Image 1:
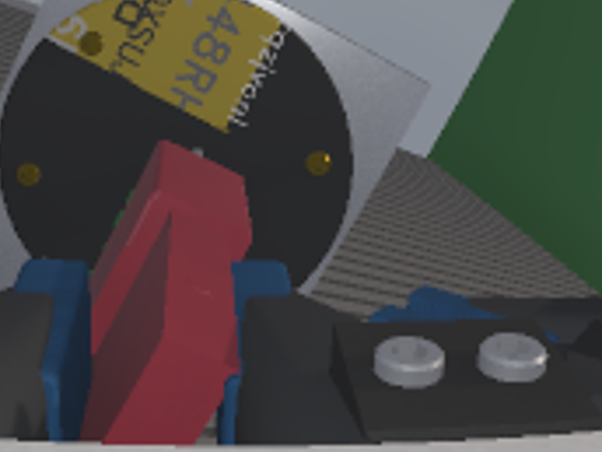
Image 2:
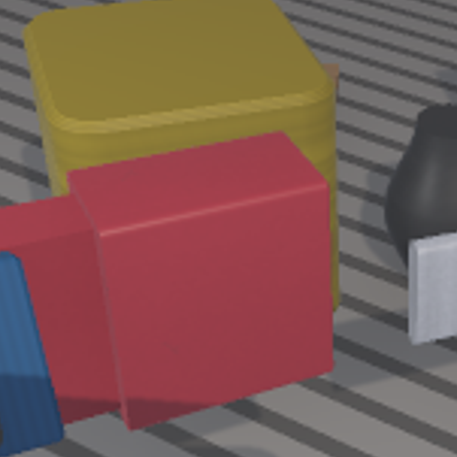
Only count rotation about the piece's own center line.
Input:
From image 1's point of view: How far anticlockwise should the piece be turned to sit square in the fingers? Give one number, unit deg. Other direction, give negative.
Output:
26
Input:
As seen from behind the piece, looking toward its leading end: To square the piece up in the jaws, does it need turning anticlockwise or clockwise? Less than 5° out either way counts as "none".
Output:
anticlockwise
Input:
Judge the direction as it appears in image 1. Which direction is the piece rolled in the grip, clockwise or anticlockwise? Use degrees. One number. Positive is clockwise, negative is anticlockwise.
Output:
26
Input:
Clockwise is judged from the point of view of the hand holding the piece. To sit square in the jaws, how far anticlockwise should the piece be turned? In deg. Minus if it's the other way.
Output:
26
